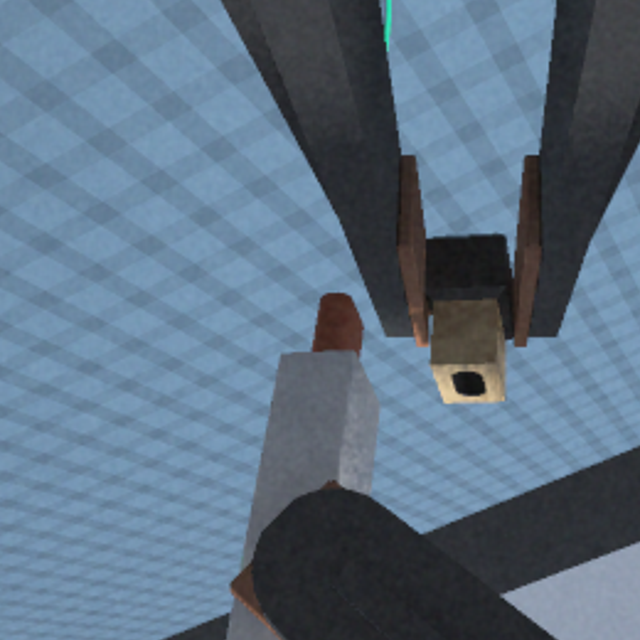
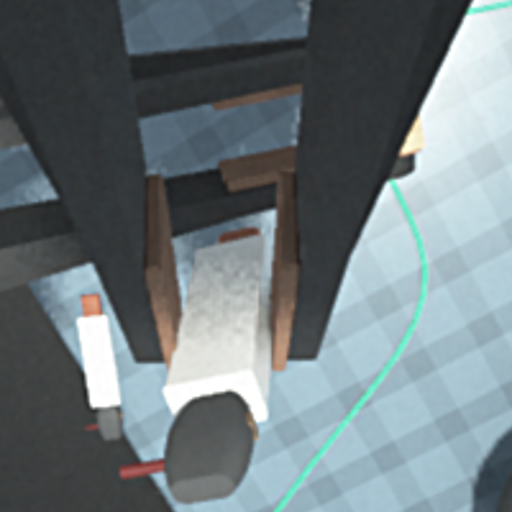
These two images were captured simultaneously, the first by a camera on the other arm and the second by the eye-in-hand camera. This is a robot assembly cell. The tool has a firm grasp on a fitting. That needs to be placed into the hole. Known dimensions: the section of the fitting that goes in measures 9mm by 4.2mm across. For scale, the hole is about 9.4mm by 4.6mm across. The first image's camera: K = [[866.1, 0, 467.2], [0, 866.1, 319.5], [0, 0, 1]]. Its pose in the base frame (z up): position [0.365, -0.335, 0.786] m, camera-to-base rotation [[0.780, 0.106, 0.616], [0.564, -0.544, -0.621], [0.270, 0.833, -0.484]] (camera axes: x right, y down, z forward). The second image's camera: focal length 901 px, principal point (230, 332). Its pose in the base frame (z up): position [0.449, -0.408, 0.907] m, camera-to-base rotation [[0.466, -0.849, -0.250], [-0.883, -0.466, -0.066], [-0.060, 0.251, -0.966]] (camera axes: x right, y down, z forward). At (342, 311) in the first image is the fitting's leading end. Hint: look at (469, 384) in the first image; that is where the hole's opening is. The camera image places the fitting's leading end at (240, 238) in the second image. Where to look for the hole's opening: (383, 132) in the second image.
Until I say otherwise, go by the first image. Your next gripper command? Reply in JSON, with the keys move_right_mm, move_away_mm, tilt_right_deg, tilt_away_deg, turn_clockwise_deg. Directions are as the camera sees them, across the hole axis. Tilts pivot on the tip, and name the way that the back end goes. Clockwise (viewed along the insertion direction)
{"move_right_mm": 18.7, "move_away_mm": 29.1, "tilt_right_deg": 1, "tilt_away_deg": 6, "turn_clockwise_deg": 1}

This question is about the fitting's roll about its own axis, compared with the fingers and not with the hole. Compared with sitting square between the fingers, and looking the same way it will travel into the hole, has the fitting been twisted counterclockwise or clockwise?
counterclockwise

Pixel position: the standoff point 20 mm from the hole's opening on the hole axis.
(465, 505)

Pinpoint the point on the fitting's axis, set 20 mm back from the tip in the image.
(321, 453)

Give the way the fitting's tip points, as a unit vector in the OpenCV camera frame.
[0.04, -0.83, 0.56]

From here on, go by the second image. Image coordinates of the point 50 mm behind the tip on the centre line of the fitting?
(218, 384)

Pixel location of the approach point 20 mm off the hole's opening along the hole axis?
(401, 169)

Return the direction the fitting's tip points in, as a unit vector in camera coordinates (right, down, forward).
[0.08, -0.54, 0.84]

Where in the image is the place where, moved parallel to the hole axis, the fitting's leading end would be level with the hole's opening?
(240, 230)

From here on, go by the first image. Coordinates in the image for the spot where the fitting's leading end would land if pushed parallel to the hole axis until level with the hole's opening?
(345, 286)
